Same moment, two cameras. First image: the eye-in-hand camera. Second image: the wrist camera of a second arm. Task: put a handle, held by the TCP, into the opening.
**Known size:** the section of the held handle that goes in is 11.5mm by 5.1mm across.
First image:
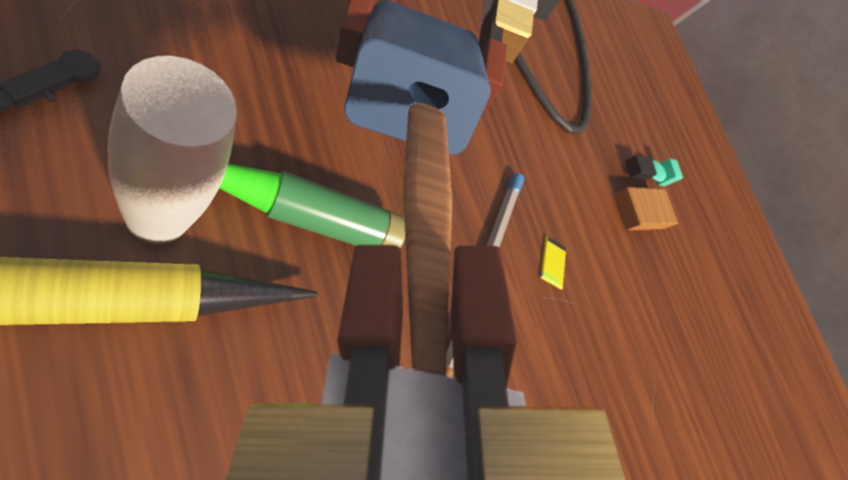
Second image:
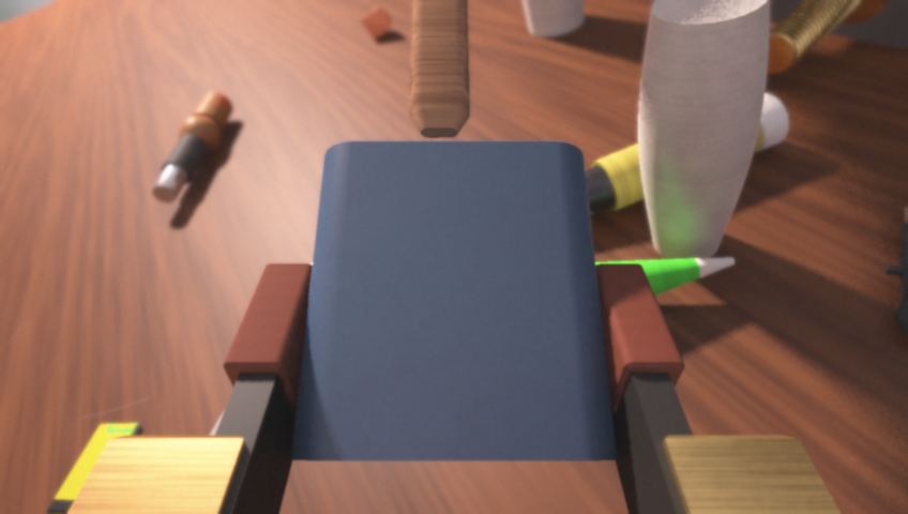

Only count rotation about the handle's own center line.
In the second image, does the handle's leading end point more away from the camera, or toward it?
Toward

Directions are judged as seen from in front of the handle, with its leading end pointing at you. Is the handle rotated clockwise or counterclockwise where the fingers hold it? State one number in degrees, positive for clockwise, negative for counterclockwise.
-19

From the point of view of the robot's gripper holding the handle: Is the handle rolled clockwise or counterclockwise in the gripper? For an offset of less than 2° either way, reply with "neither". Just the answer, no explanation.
Clockwise
